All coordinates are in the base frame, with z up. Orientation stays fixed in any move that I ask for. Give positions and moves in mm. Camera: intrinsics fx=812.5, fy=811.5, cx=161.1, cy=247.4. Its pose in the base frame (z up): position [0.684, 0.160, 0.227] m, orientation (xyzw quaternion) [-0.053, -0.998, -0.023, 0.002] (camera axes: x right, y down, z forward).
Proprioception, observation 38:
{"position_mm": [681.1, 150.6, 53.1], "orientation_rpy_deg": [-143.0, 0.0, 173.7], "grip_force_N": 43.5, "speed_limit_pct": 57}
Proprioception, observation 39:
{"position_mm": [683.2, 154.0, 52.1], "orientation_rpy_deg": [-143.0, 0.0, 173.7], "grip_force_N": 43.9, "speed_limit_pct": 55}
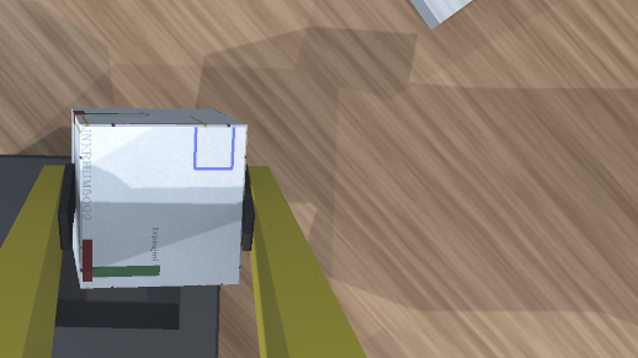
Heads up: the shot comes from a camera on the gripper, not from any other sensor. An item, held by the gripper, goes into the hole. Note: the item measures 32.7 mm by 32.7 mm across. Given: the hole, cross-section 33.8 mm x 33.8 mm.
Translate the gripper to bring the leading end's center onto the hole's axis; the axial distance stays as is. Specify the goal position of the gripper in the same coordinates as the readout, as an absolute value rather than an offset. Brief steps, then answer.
Now at [683.2, 154.0, 52.1]
Move by [9.3, 19.8, 0.0]
x: 683.2 + 9.3 = 692.5
y: 154.0 + 19.8 = 173.8
z: 52.1 + 0.0 = 52.1
Answer: [692.5, 173.8, 52.1]
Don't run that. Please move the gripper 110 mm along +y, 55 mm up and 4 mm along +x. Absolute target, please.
[687.2, 264.0, 107.1]
